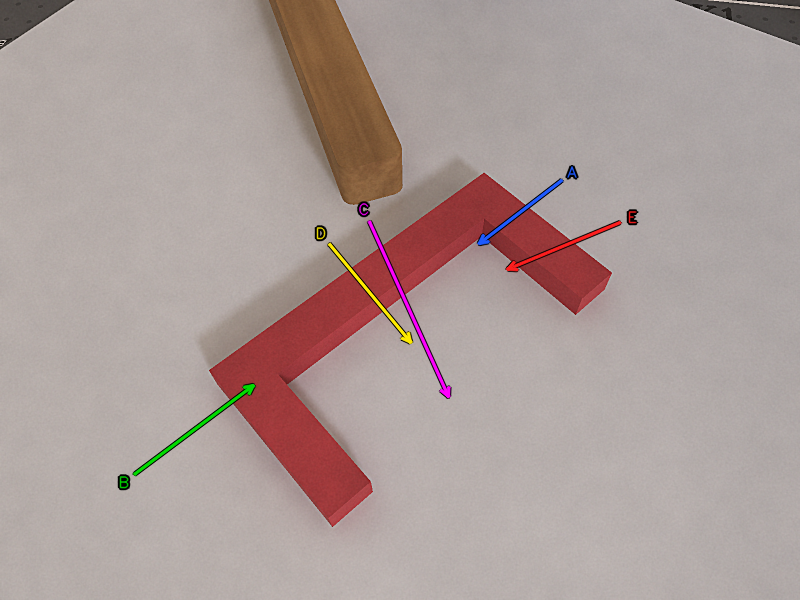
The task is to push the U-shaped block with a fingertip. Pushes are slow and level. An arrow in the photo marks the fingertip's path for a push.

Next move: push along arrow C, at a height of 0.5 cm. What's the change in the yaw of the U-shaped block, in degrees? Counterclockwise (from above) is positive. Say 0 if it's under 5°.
-32
